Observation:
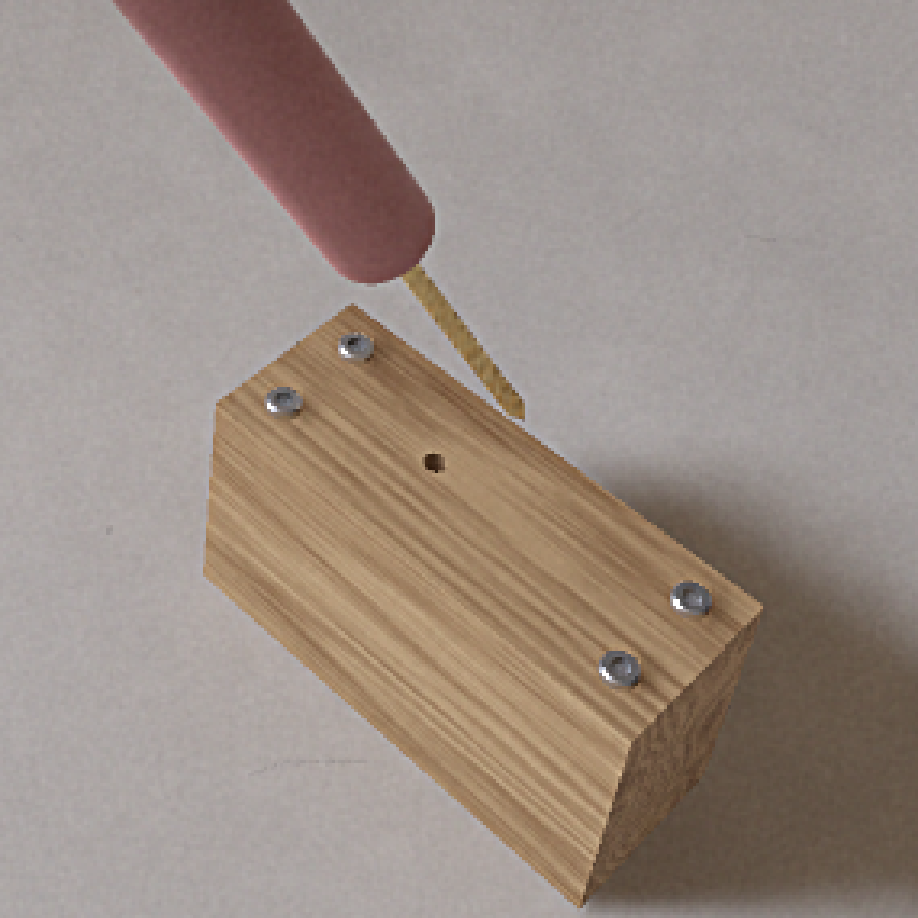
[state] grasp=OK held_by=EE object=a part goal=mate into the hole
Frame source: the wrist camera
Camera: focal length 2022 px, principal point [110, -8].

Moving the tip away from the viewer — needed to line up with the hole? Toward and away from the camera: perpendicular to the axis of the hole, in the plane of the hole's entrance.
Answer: Yes

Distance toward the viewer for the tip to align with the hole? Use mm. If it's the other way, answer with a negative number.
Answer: -18.1

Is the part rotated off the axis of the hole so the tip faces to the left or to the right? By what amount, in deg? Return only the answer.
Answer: Right, 21 deg

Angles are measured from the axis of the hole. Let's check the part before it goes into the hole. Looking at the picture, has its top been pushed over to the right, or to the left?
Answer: Left

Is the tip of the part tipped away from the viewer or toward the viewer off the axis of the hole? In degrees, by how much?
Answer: Away, 23 deg
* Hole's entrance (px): [435, 463]
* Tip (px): [523, 418]
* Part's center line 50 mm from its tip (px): [333, 172]
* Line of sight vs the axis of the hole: 40 deg
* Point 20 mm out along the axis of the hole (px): [457, 340]
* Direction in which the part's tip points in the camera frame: [0.44, 0.53, 0.73]

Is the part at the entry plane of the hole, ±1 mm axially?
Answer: No
